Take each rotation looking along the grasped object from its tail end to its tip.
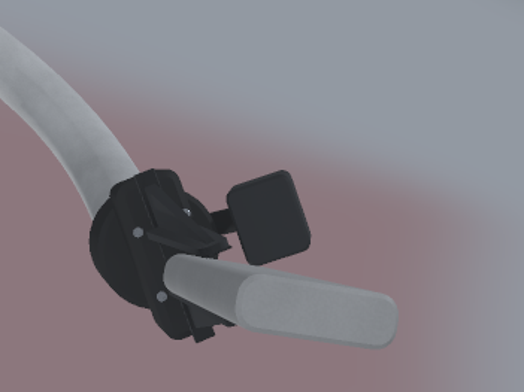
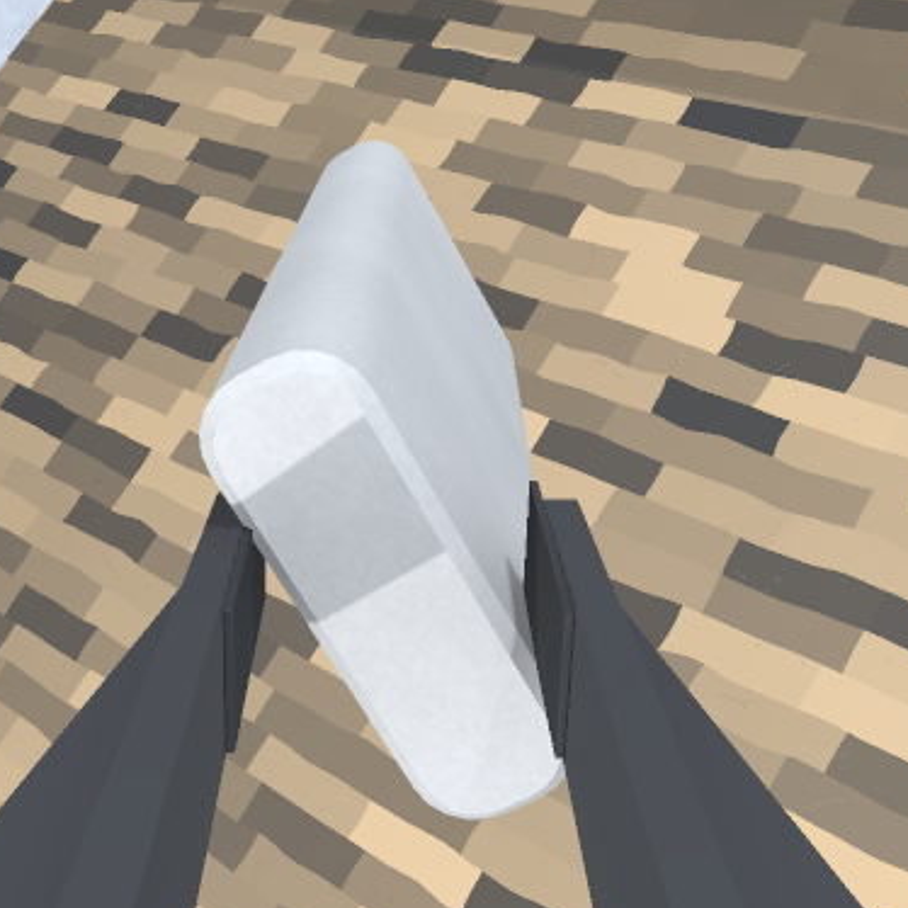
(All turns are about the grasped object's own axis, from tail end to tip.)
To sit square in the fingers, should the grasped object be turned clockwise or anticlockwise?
clockwise
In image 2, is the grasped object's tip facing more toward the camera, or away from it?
away
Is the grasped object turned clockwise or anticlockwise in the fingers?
anticlockwise
